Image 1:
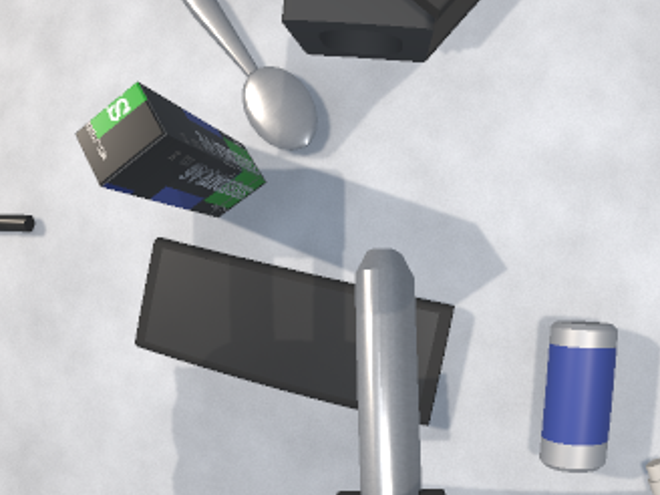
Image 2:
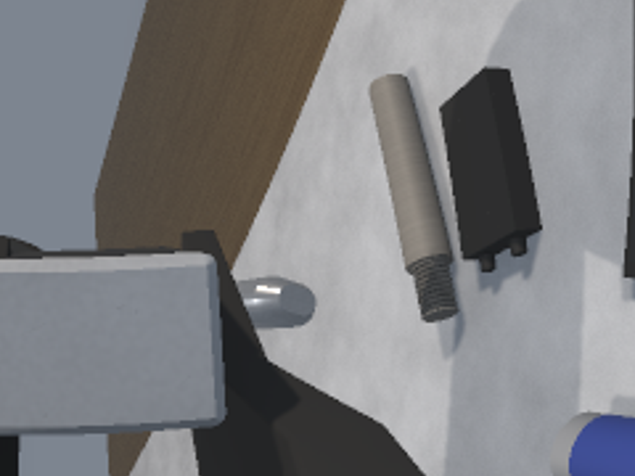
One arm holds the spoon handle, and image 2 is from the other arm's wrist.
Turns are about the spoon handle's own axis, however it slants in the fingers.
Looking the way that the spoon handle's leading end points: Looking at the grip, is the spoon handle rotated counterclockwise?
Yes
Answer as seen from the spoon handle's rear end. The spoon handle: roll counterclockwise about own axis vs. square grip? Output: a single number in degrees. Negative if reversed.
22
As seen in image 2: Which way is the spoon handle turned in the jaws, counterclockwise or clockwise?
Clockwise
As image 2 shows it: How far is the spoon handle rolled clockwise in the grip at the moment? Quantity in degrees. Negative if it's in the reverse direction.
22
